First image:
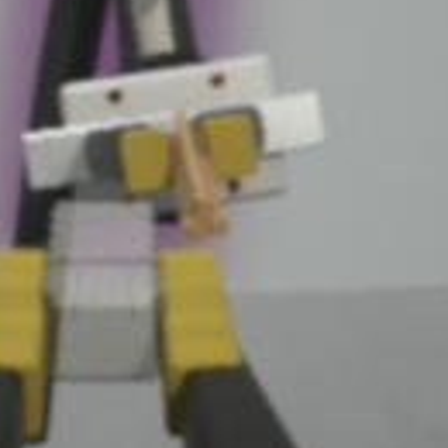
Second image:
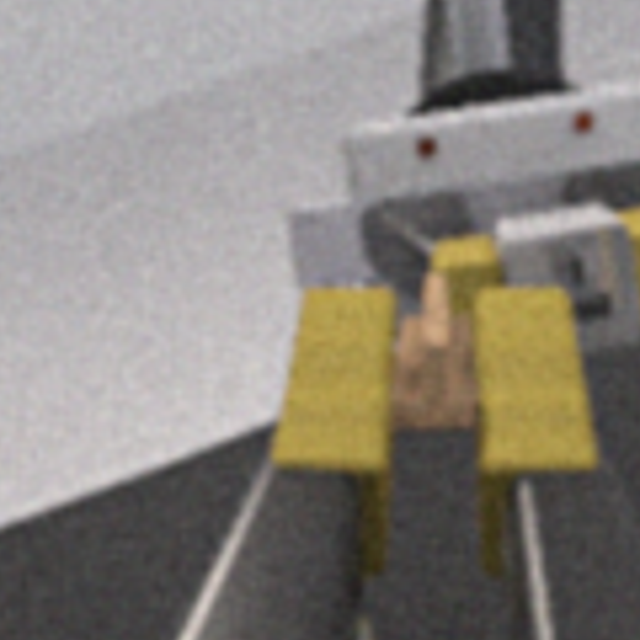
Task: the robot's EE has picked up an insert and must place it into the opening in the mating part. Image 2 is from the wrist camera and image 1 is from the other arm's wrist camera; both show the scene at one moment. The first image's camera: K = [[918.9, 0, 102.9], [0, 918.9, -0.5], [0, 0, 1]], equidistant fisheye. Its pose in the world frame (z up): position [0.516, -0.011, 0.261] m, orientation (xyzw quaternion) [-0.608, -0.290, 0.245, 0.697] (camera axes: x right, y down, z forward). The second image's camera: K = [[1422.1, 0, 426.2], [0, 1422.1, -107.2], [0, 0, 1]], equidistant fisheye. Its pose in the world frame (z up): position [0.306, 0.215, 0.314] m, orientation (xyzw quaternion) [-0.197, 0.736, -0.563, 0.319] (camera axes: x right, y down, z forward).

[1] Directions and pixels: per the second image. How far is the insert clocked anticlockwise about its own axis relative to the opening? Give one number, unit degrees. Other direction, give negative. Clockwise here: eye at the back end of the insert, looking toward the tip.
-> -9
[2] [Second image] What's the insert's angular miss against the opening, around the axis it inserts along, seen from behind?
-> 9 degrees clockwise
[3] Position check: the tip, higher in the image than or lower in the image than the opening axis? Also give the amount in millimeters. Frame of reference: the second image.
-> 1 mm lower
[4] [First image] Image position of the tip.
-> (203, 218)
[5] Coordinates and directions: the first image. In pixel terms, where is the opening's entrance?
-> (103, 244)
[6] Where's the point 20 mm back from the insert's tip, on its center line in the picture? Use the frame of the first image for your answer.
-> (193, 173)
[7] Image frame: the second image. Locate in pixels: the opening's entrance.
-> (574, 293)
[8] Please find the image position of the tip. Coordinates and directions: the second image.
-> (435, 306)
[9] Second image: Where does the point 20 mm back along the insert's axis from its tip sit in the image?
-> (435, 334)
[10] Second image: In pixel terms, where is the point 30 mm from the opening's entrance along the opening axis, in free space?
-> (602, 334)
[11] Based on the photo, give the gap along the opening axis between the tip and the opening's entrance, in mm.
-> 6
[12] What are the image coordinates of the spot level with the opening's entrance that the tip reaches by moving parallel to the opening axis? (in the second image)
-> (435, 299)
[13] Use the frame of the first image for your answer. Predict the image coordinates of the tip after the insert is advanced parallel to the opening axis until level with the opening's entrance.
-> (207, 233)
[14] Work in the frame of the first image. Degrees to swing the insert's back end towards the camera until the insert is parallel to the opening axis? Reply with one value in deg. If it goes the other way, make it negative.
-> 0
